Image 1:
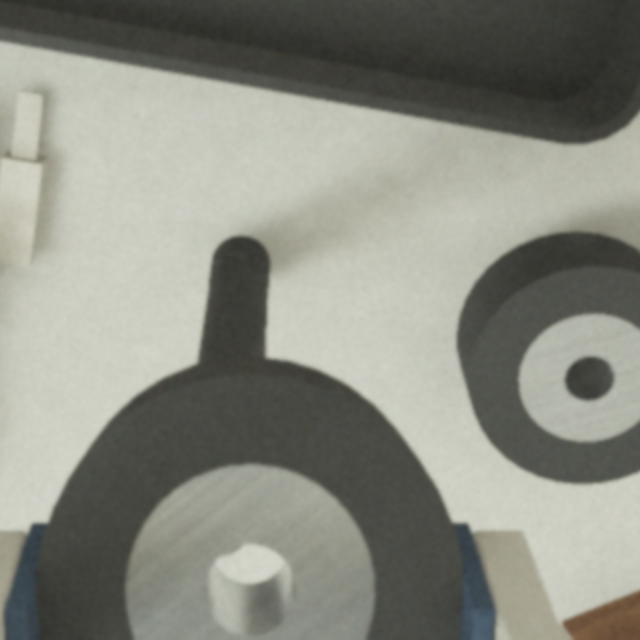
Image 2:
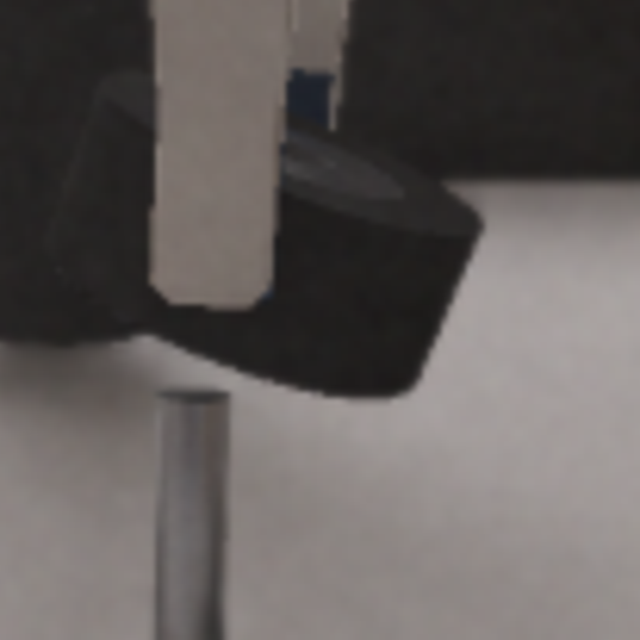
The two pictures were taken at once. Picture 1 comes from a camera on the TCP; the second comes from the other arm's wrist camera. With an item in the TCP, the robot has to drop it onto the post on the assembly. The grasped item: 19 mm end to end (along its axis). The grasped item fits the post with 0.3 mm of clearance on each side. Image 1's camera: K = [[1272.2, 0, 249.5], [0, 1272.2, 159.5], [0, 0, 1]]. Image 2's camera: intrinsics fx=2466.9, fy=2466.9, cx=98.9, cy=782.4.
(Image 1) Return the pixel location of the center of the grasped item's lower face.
(249, 543)
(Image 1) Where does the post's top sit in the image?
(215, 528)
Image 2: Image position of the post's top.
(194, 394)
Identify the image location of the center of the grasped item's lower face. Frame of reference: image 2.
(231, 315)
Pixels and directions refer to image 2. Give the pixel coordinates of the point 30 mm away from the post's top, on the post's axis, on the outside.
(200, 123)
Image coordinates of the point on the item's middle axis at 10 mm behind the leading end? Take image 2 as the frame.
(263, 230)
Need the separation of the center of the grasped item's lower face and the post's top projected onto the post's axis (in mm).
10
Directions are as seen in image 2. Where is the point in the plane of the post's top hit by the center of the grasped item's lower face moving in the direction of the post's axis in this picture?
(228, 405)
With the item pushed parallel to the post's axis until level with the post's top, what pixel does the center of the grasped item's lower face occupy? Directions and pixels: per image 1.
(251, 496)
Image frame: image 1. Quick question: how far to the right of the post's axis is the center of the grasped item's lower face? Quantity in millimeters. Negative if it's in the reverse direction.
4
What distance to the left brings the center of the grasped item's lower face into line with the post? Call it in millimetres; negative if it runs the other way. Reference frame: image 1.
4
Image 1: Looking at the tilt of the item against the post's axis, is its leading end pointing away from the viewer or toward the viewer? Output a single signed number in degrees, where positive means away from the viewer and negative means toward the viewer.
19.7
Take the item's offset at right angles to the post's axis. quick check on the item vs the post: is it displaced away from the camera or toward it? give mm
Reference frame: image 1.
toward the camera, 5 mm
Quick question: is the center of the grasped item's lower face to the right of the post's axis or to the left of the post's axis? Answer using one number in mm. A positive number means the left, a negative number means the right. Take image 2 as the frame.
-4
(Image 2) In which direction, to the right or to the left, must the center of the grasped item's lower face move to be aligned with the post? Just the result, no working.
Left
